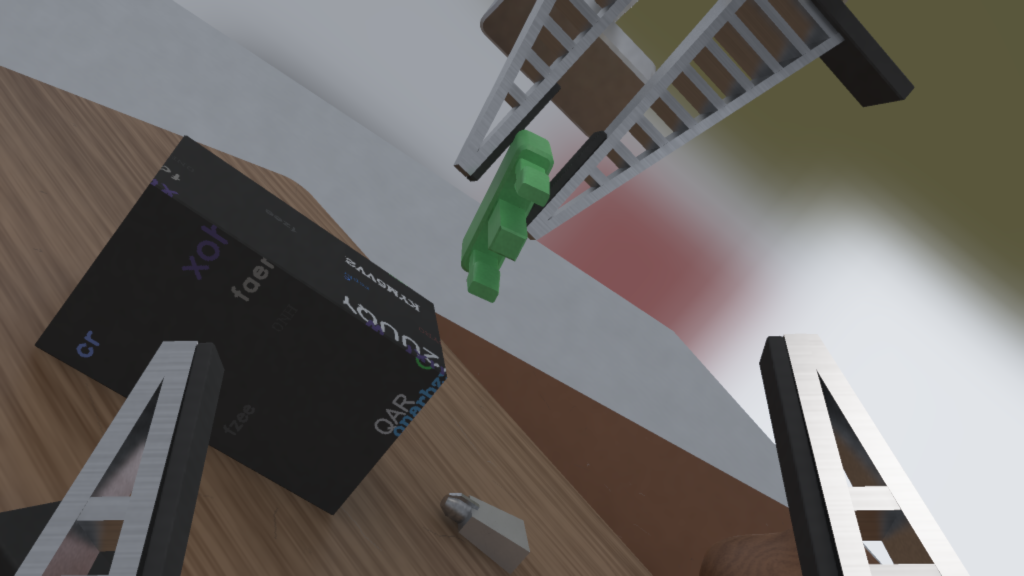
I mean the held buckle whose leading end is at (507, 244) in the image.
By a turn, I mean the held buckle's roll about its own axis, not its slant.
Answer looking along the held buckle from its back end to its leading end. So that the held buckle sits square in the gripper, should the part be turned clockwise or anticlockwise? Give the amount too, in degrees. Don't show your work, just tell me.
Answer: Anticlockwise, 19 degrees

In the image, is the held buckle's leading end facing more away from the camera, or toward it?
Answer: Toward
